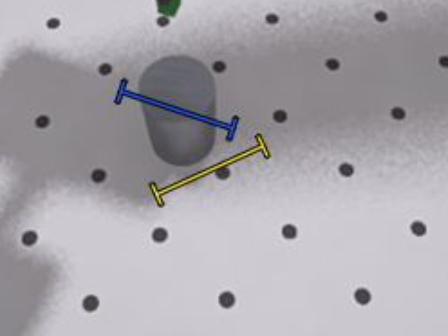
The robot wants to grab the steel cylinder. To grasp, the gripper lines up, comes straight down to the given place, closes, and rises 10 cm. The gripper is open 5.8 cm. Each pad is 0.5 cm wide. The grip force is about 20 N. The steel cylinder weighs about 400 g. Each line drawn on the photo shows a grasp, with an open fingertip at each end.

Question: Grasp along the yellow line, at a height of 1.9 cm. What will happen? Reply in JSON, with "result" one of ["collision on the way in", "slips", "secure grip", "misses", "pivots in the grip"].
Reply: {"result": "misses"}
